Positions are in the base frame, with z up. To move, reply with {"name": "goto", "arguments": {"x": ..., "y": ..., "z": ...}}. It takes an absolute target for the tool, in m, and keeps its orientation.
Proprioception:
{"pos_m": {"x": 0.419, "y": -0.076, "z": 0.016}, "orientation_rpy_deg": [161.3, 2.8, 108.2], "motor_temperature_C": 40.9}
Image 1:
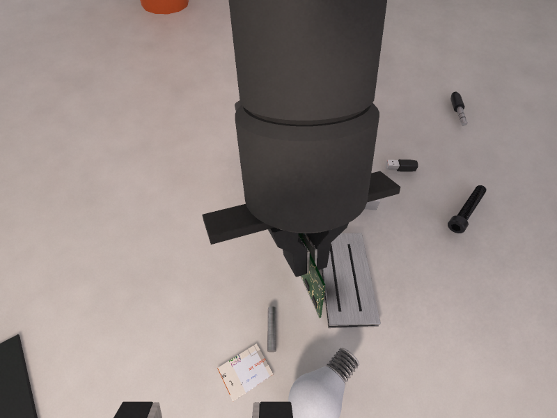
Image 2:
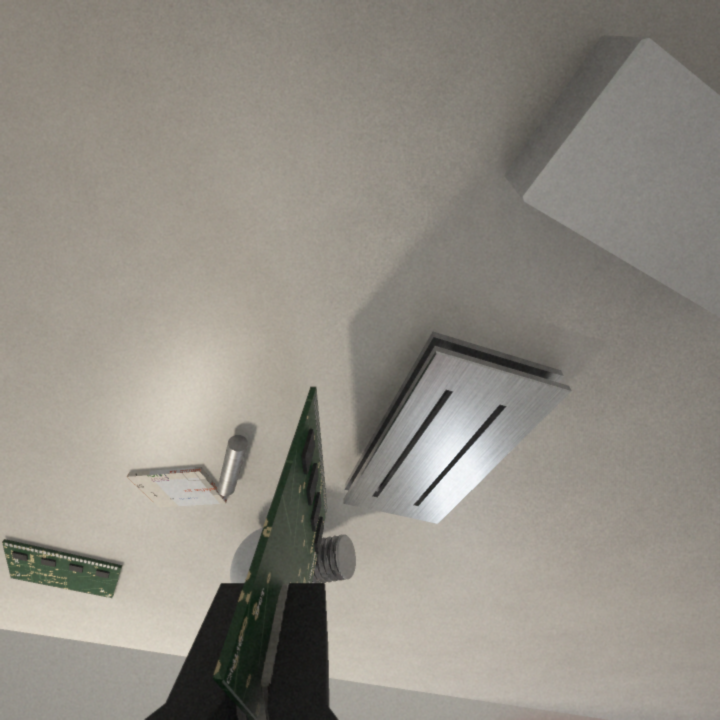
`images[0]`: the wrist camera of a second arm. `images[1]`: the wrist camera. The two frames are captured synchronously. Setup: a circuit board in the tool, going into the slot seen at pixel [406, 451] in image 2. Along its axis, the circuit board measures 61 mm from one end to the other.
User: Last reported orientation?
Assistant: [161.3, 2.8, 108.2]

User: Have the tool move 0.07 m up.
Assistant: {"name": "goto", "arguments": {"x": 0.419, "y": -0.076, "z": 0.086}}
